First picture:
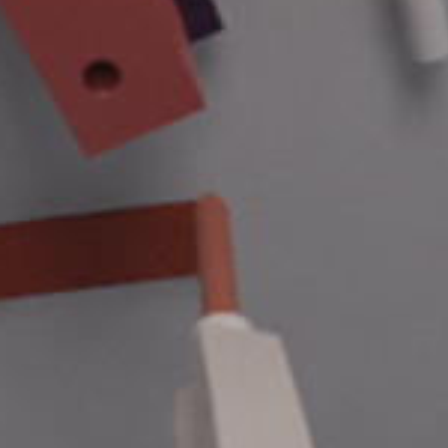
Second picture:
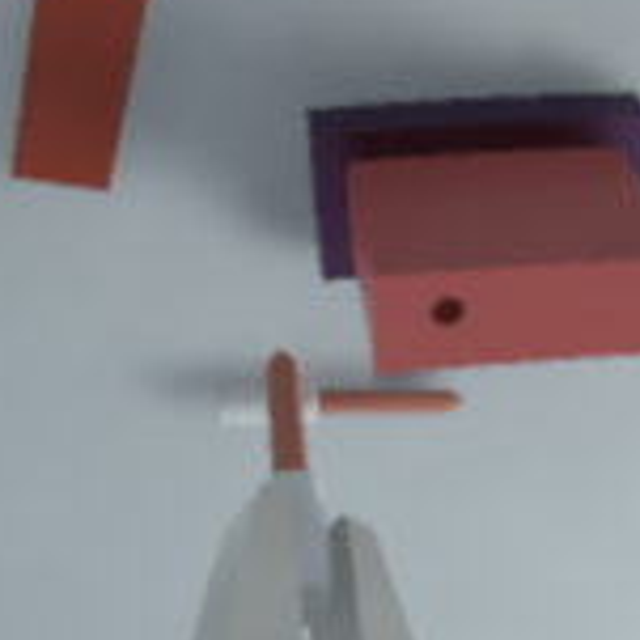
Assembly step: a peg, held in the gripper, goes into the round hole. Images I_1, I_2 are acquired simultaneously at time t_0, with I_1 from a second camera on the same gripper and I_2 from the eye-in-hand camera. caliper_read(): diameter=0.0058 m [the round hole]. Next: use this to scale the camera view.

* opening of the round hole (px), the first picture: [101, 77]
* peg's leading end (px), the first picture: [209, 199]
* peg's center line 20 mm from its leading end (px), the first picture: [216, 275]
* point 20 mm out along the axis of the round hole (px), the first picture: [109, 142]
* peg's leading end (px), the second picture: [280, 357]
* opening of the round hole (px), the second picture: [447, 312]
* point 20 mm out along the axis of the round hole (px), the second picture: [469, 393]
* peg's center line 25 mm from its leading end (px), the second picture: [288, 453]
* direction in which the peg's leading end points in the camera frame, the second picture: [0.00, -0.71, 0.71]
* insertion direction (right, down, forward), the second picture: [-0.01, -0.76, 0.64]
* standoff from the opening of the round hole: 0 mm
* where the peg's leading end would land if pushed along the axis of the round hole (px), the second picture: [280, 355]
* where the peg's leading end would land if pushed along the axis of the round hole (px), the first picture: [209, 198]

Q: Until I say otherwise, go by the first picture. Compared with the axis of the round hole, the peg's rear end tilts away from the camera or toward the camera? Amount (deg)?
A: 1° away

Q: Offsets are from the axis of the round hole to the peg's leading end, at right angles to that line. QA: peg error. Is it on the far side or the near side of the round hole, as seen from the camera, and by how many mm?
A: Far side, 26 mm

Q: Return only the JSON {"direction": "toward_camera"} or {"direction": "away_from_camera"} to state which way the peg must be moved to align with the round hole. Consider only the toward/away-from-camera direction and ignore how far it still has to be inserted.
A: {"direction": "toward_camera"}

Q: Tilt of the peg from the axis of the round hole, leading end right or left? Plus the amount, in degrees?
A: 5° right

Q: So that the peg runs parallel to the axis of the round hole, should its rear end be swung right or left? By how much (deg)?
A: 5° right

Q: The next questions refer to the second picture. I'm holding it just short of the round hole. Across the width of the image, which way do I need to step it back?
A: To the right.

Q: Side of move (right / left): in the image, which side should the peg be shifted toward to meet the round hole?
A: Right
